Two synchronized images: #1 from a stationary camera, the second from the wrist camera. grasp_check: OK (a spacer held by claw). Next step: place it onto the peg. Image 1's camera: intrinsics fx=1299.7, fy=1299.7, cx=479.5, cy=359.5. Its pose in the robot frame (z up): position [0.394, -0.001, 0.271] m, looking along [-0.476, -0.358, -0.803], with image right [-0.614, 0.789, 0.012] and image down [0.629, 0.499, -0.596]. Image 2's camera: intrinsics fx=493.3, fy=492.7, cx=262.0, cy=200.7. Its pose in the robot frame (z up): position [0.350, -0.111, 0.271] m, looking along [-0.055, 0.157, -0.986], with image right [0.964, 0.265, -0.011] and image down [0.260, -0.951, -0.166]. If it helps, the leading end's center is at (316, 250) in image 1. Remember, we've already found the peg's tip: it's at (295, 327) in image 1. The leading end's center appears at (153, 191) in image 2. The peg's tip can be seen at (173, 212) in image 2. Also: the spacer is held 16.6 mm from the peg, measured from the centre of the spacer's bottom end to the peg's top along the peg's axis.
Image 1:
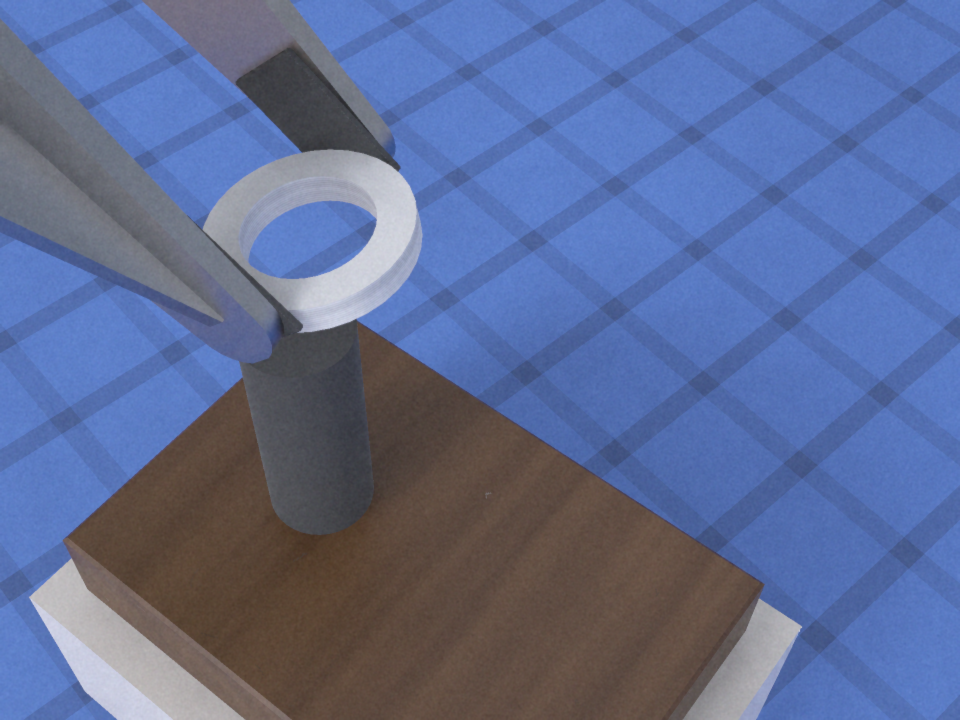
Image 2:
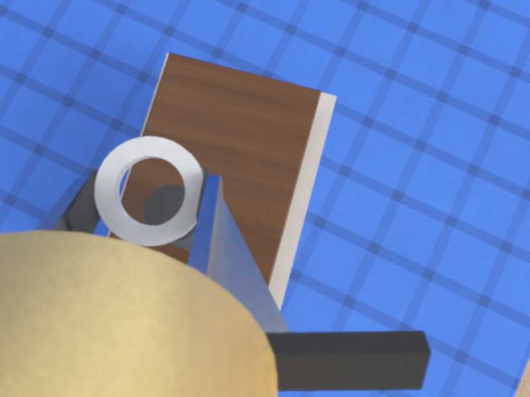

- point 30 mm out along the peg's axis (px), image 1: (272, 189)
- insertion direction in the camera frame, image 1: [-0.01, 0.60, 0.80]
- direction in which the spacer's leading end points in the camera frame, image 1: [0.14, 0.62, 0.78]
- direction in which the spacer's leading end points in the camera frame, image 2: [-0.02, 0.01, 1.00]
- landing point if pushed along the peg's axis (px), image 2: (165, 201)
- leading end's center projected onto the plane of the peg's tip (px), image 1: (325, 322)
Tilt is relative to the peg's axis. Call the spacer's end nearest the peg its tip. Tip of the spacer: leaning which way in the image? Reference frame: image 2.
Left
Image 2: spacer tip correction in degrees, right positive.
2
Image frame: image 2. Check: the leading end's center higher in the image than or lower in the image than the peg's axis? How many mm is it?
higher, 3.8 mm
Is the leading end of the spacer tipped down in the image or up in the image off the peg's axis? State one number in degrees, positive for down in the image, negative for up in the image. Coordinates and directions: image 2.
-9
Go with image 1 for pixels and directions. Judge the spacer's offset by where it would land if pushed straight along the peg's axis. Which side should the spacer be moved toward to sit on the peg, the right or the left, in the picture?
left
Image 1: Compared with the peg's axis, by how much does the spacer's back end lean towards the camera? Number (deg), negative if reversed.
-3
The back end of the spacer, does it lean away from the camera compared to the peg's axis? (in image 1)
yes
